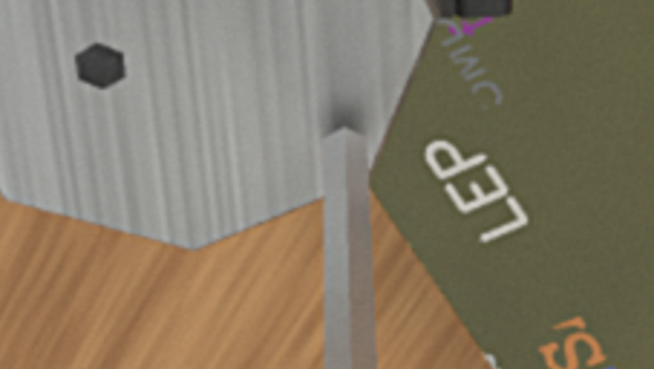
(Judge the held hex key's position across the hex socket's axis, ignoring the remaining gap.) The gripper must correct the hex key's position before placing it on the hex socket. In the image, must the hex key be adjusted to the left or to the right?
To the left
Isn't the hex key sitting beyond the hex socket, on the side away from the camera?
Yes
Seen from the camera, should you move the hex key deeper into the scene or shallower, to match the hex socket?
Shallower
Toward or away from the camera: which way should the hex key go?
Toward the camera
